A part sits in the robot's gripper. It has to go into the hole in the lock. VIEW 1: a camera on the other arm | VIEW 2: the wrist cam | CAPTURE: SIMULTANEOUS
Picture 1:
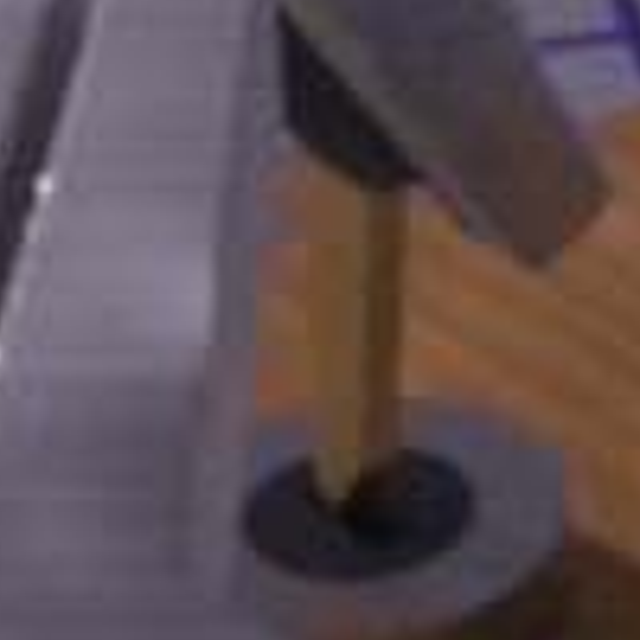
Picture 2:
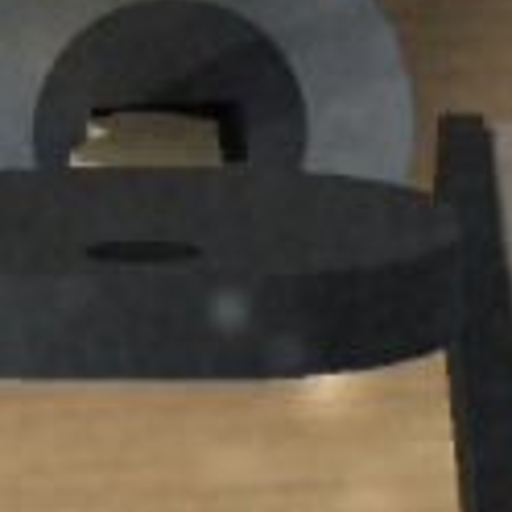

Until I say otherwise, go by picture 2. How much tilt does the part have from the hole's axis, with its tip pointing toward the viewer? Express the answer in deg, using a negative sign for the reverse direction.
-10
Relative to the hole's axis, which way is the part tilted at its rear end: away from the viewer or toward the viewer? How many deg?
toward, 10°
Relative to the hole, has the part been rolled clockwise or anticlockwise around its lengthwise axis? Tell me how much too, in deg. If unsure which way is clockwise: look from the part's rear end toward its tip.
clockwise, 2°
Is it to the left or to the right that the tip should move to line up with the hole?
right
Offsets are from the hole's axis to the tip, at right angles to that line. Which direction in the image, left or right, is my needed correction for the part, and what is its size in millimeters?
Right, 1.2 mm
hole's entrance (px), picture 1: (359, 511)
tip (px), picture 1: (346, 494)
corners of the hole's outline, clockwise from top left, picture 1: (301, 491), (348, 471), (418, 530), (371, 551)
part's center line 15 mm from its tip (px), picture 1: (356, 225)
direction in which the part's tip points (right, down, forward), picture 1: [-0.06, 0.96, 0.28]
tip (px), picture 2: (143, 138)
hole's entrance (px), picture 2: (170, 133)
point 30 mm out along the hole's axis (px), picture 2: (234, 402)
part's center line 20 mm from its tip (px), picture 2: (143, 217)
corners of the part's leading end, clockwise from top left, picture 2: (121, 112), (164, 112), (164, 163), (121, 163)
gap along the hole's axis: 0.4 mm
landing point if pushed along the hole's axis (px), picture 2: (142, 135)
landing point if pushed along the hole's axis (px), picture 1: (347, 500)
